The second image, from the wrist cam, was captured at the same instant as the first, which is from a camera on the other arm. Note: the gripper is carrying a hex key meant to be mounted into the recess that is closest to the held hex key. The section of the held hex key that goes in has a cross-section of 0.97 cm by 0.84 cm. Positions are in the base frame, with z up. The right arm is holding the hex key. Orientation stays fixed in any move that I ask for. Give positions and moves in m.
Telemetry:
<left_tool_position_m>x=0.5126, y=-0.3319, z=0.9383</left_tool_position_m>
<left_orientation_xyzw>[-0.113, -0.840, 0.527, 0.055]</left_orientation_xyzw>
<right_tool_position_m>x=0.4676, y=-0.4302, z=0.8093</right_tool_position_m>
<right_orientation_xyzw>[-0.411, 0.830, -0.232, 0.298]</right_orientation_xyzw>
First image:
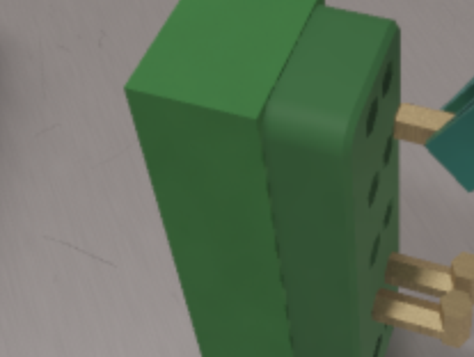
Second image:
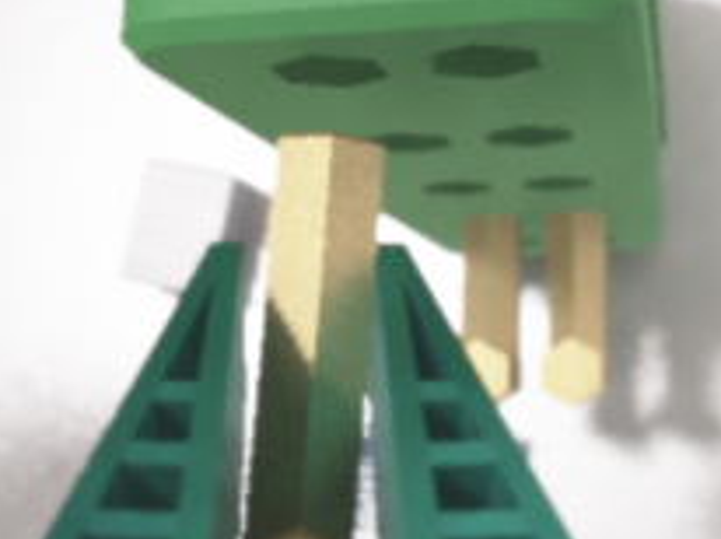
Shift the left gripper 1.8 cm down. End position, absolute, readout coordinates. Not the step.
x=0.5126, y=-0.3319, z=0.9203
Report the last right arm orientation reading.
[-0.411, 0.830, -0.232, 0.298]
